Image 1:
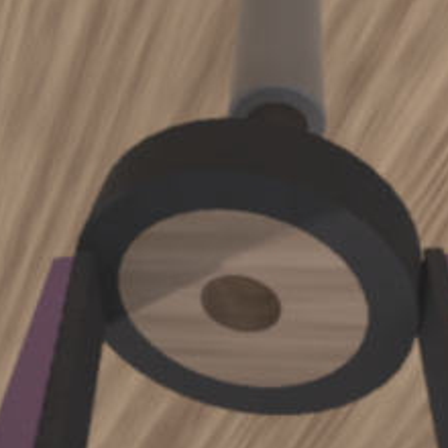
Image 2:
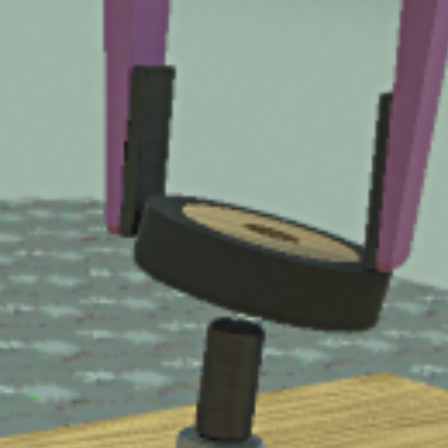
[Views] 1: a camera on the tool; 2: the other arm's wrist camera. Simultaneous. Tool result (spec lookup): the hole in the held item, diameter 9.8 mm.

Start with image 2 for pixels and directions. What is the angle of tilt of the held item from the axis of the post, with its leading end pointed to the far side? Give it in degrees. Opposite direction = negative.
+1
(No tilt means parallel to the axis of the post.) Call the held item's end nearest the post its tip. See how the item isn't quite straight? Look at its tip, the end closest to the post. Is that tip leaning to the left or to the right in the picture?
Left
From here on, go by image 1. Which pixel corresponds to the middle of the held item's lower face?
(255, 243)
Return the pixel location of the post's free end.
(273, 213)
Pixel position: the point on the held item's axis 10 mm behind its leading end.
(240, 303)
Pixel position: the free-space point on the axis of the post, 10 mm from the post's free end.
(271, 268)
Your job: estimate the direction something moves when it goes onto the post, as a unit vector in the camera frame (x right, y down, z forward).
[0.06, -0.55, 0.84]
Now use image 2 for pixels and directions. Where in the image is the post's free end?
(237, 323)
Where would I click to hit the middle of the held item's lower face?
(254, 291)
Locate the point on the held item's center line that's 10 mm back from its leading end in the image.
(271, 233)
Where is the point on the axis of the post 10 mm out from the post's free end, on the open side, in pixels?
(245, 263)
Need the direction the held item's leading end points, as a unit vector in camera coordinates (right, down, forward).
[-0.28, 0.95, 0.12]
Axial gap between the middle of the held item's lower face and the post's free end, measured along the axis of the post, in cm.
0.6 cm
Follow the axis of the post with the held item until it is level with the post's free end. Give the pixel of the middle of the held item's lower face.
(249, 325)
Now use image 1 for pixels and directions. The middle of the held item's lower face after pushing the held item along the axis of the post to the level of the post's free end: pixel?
(256, 213)
